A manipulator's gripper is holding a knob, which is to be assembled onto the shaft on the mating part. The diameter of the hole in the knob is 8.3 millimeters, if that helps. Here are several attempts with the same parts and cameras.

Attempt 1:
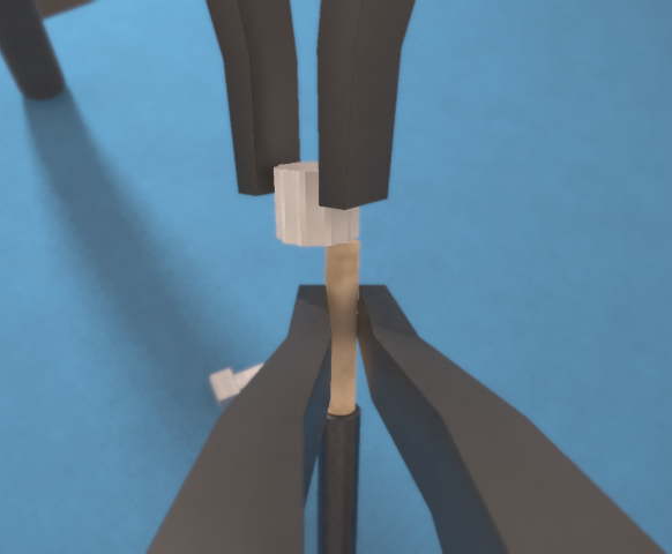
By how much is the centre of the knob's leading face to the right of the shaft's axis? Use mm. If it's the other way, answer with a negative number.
-5.7
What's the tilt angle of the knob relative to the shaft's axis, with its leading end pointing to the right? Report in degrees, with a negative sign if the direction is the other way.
1

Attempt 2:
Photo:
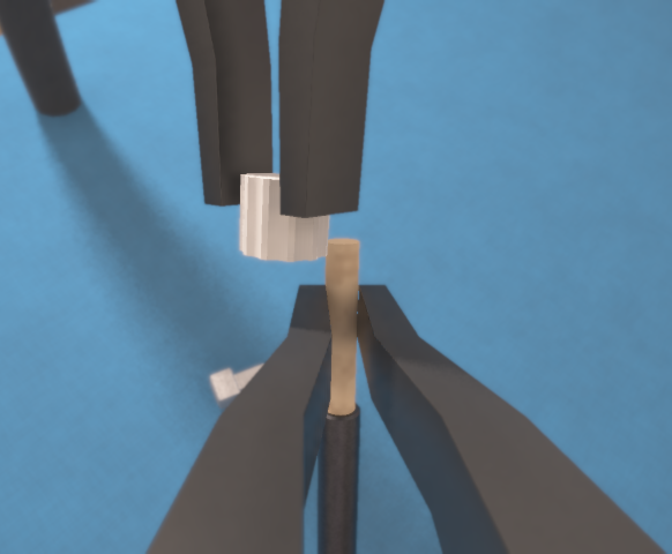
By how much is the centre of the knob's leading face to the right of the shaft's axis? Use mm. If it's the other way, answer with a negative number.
-13.0
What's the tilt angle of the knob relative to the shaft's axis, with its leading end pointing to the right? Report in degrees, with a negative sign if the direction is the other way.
-3

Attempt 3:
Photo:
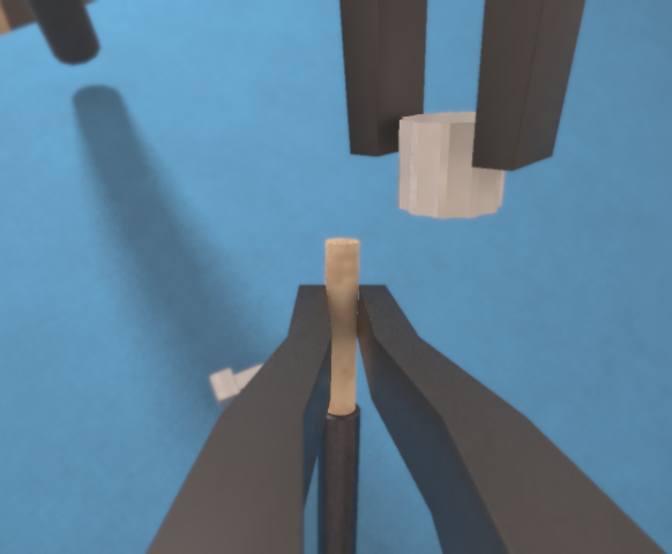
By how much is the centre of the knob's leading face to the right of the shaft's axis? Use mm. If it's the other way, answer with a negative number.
21.0
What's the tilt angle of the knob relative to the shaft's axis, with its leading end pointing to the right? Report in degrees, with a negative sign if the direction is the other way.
2

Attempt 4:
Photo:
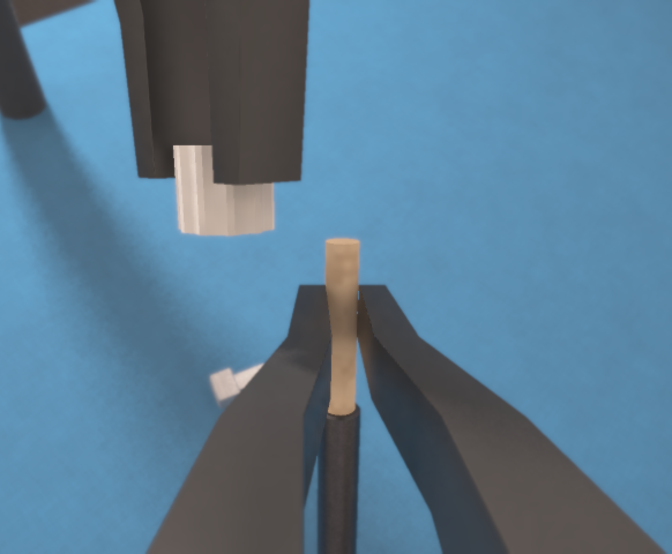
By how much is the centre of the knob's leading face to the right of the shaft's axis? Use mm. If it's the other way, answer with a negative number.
-24.2
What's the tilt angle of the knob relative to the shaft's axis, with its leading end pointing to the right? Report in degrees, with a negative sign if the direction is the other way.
0

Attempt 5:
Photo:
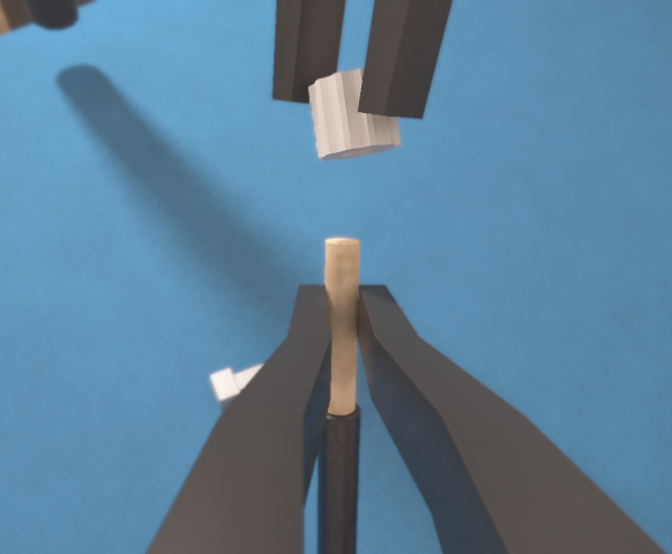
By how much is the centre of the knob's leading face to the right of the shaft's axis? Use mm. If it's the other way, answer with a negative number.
3.3
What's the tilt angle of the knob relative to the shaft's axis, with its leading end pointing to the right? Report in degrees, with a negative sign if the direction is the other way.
9

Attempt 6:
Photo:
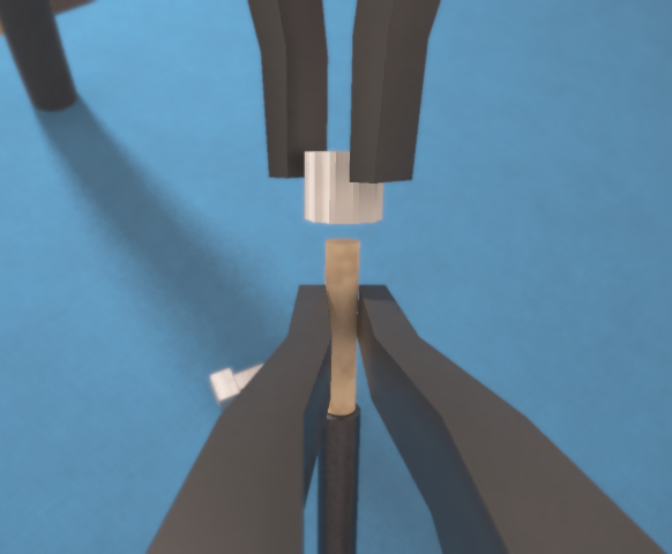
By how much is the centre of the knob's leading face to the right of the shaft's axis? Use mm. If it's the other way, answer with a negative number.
0.0
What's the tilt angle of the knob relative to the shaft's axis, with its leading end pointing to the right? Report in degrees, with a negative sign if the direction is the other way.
0

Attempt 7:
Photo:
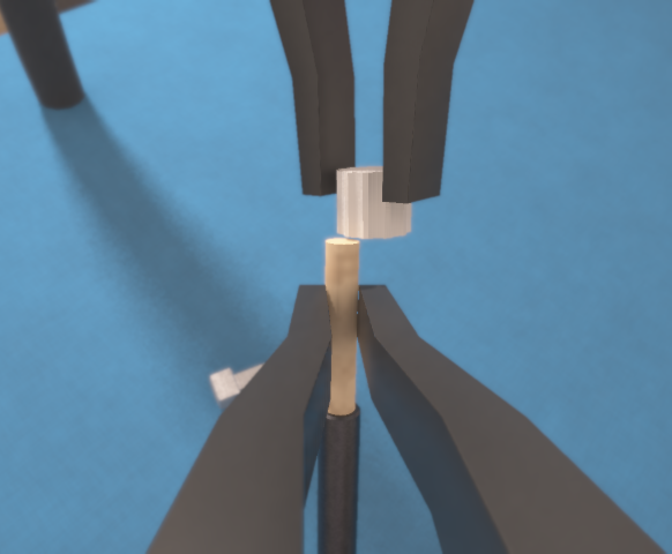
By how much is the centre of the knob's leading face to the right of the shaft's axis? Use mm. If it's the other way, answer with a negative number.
7.5
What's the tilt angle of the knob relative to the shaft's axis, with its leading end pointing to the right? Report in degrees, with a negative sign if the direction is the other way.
2

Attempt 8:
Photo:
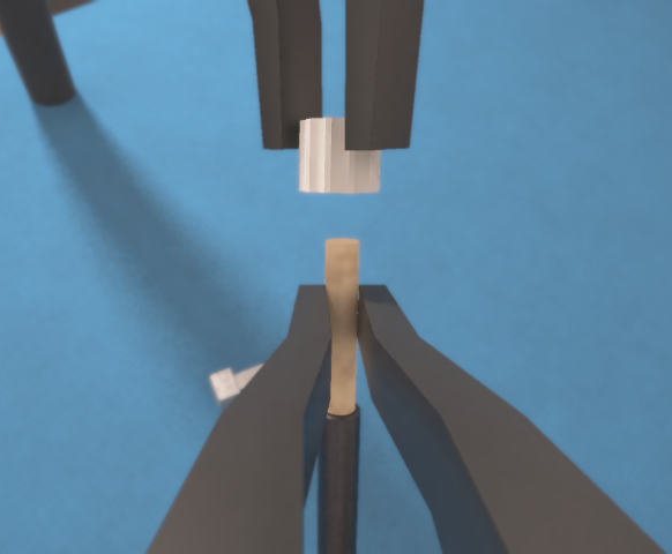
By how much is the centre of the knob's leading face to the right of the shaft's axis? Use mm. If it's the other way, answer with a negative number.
-1.1
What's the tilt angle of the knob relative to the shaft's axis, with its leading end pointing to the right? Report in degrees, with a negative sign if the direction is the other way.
-1
